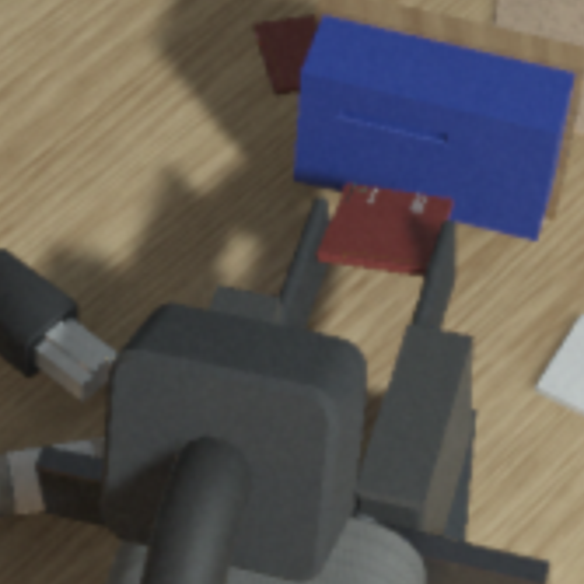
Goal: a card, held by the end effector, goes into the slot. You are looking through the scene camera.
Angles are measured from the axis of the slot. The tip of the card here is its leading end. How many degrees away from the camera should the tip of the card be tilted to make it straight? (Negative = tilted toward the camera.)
-20°
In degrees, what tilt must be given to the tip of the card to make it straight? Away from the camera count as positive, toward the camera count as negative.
-20°
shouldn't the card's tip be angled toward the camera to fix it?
yes
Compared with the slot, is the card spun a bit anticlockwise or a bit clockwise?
anticlockwise
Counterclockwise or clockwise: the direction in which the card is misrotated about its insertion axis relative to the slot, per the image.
counterclockwise
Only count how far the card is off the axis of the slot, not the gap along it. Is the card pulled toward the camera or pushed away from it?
pushed
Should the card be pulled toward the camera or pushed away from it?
pulled
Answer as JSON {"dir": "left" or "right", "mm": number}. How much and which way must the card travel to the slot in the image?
{"dir": "left", "mm": 6.3}
